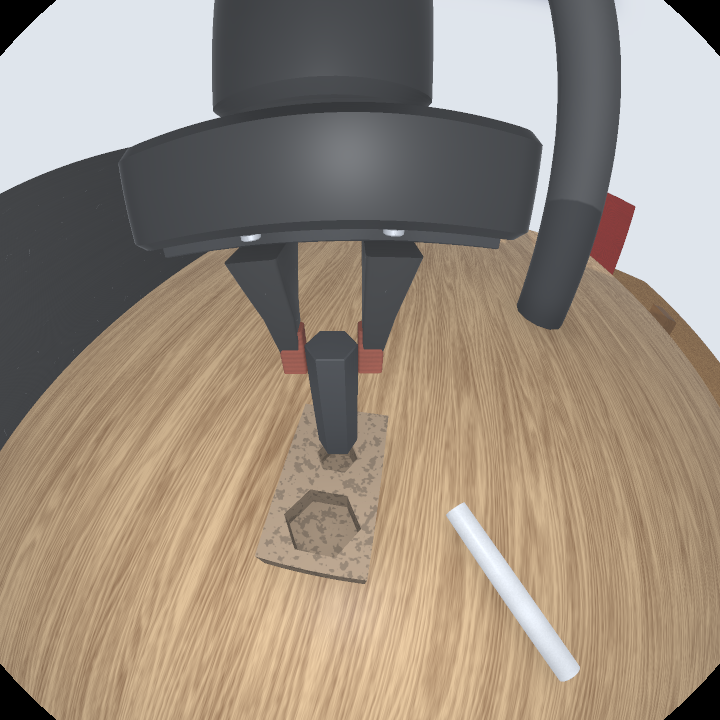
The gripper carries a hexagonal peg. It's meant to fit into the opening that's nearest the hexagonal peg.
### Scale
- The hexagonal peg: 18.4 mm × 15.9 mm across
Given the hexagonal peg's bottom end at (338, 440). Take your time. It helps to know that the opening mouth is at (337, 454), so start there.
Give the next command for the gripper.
Turn the hexagonal peg 10° clockwise, as seen from its tail end. Shift the hexagonal peg 1 mm to the left and 2 mm toward the viewer. Then guide it straight in.
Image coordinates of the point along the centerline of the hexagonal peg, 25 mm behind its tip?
(335, 408)
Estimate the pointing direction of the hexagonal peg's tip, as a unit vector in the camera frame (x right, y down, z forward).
[-0.01, 0.75, 0.67]
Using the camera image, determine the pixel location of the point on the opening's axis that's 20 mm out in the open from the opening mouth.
(336, 431)
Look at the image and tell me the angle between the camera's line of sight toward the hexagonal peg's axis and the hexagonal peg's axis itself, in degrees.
33
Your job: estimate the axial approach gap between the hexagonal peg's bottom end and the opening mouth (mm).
9
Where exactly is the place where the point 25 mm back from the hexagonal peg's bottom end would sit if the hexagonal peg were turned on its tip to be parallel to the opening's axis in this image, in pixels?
(337, 407)
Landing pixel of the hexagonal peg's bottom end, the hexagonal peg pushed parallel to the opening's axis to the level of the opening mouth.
(338, 450)
